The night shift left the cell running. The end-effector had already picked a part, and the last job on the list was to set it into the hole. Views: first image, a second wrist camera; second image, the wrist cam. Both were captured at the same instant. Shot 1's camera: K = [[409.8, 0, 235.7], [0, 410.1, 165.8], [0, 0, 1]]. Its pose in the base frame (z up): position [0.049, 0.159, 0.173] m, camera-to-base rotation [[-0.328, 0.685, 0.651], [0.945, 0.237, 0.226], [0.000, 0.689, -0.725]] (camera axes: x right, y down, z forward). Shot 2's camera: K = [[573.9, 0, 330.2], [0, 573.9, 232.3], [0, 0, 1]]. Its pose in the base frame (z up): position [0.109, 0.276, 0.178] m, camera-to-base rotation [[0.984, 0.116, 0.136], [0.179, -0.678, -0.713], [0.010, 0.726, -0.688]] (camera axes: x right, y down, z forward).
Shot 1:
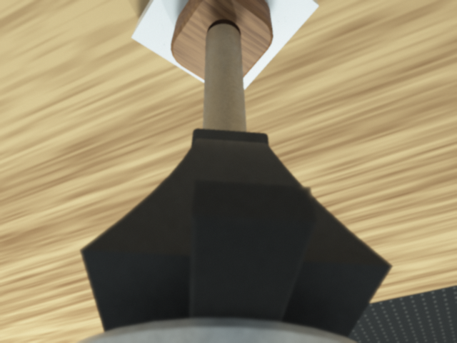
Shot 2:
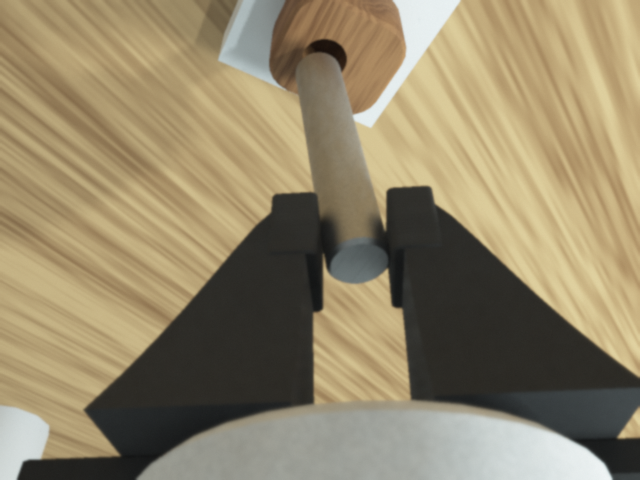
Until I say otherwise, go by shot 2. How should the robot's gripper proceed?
Tilt the part's rear end 6° left and 3° away from the camera, pivoting on its leading end. Move the part 2 mm right. Then slide it straight in.
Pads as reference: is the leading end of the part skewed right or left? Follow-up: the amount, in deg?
7° left
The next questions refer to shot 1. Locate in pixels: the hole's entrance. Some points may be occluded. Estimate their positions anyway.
(223,35)
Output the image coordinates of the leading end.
(223,38)
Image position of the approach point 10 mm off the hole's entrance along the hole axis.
(223,47)
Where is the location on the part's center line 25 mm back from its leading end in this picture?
(223,76)
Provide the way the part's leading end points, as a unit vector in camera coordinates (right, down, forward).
[-0.03, -0.77, 0.64]
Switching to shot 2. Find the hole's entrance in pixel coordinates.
(324,59)
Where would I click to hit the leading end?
(317,72)
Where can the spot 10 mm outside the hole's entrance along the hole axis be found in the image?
(324,76)
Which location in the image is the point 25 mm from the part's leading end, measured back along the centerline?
(326,114)
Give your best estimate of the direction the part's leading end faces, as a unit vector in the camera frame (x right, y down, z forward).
[-0.12, -0.69, 0.72]
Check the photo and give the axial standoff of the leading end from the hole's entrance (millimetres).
7
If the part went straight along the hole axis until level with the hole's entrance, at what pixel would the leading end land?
(317,60)
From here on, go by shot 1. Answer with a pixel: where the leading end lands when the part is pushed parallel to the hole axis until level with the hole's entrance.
(223,30)
